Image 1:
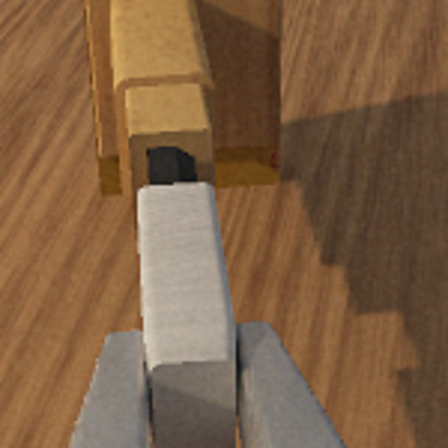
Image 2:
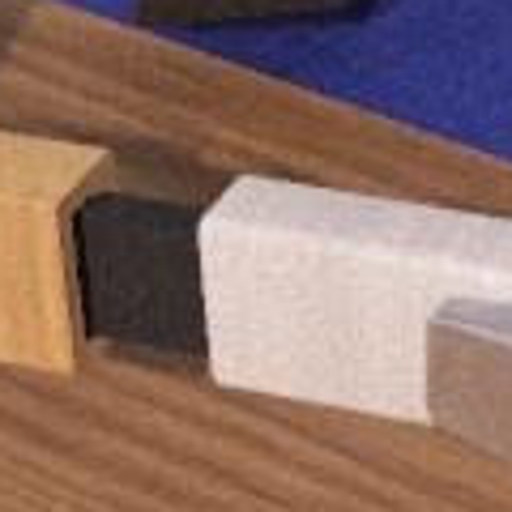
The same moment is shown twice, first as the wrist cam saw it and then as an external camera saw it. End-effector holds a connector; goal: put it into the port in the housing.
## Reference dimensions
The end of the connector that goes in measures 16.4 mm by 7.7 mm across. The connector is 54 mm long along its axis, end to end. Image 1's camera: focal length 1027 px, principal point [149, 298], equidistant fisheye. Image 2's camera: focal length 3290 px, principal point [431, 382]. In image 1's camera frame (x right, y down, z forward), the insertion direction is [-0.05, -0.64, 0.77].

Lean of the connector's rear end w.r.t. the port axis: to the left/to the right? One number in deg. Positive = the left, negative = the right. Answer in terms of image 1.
+1
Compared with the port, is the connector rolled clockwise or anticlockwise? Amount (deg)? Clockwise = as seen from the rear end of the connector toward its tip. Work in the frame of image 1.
0 deg
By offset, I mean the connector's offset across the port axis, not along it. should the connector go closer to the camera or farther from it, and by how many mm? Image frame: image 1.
farther from the camera, 1.2 mm
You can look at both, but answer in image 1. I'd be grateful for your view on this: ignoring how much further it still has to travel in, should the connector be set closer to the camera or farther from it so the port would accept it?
farther
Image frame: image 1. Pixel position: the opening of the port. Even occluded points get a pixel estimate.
[172, 187]
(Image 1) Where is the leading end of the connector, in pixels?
[172, 186]
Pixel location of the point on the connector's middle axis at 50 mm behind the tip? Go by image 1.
[192, 394]
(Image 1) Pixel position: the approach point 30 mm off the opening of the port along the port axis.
[187, 299]
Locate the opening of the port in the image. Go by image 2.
[95, 263]
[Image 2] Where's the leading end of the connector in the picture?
[103, 256]
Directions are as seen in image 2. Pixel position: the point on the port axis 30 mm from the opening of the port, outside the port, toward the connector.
[340, 306]
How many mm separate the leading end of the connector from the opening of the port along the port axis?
1.3 mm
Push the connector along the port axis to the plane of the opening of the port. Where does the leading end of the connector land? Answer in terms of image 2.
[93, 254]
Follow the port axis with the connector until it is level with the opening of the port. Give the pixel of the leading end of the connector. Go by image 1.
[171, 182]
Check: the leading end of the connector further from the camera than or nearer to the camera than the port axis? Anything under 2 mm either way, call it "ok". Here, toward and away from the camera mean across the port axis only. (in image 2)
ok
